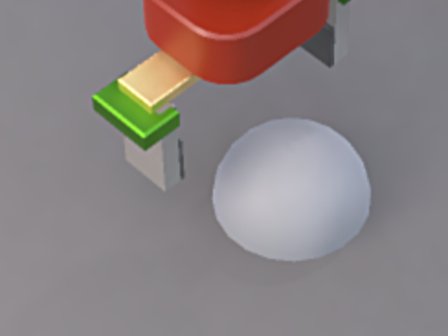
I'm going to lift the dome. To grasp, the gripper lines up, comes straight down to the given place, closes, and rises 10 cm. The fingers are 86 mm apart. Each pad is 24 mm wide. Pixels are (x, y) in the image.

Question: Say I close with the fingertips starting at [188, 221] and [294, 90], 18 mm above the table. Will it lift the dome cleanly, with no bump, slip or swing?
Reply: No.
